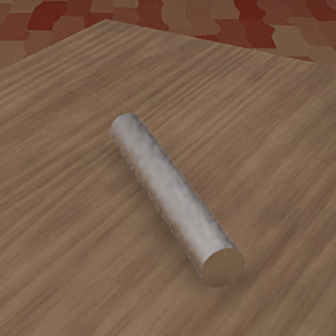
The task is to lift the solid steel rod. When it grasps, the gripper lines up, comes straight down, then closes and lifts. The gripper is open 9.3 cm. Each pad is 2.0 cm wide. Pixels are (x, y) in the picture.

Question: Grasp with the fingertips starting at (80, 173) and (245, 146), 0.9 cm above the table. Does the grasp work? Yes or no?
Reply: Yes
